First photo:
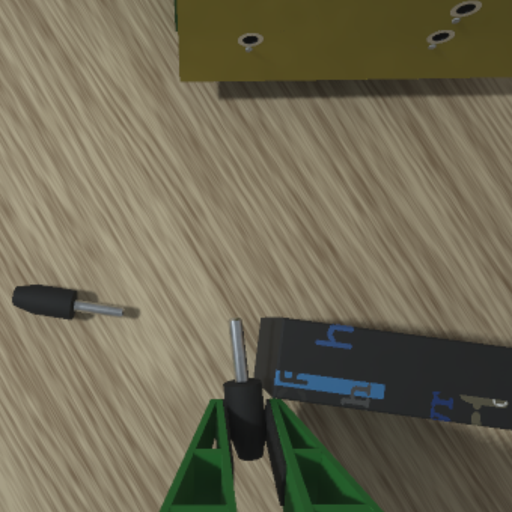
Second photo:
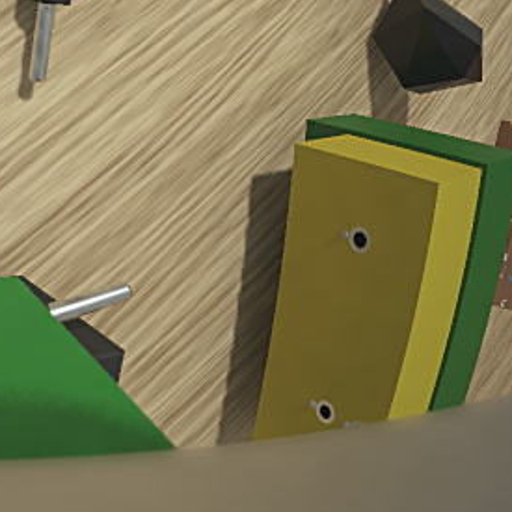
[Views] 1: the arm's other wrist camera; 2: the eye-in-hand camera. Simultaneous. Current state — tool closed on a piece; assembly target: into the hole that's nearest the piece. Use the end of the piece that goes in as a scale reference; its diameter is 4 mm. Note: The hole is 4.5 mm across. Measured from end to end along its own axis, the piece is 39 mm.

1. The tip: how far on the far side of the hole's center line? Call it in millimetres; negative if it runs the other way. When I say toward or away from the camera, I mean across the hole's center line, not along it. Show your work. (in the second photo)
The second photo: tip at (127, 289), hole at (359, 239)
The first photo: tip at (234, 317), hole at (250, 39)
Let g be the gap along the axis, d the offset away from the second photo's camera, and s the offset downward in the second photo
s ≈ -4.7 mm
In the second photo it looks 44.2 mm out along the axis: 0.59 g + 0.81 d + 0.02 s = 44.2
In the first photo it looks 69.1 mm out along the axis: 0.88 g + 0.43 d - 0.19 s = 69.1
Solving: g = 78.9 mm, d = -2.8 mm
So: -2.8

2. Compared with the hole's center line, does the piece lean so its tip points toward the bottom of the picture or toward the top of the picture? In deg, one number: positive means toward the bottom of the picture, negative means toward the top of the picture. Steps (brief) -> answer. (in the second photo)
Tip at (127, 289)
10 mm back along its center line: (81, 304)
If it were straight, that would be at (83, 301)
The difference has a component of 2.6 px toward the bottom of the picture
At about 5.42 px/mm, that's 2.6 / 5.42 = 0.5 mm
Its rear end leans asin(0.5 / 10) = 3° that way, so its tip points toward the top of the picture
So: -3

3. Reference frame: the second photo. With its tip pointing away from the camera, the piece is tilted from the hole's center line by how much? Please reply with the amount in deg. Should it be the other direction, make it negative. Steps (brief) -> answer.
If it were straight, the piece would be seen about 56° from end-on
It's seen about 63° from end-on
Its rear end leans 63 - 56 = 7° further from the camera, so its tip points nearer to the camera
So: -7

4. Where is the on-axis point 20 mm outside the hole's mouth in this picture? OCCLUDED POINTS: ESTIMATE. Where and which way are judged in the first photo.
(251, 108)

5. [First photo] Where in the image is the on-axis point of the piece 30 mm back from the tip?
(247, 425)

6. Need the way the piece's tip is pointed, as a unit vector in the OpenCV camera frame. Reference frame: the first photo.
[-0.12, -0.99, -0.02]

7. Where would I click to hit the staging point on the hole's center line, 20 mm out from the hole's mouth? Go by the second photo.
(315, 255)

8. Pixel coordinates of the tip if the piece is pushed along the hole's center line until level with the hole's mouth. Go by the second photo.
(363, 219)

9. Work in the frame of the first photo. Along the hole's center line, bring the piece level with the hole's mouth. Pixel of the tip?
(230, 39)
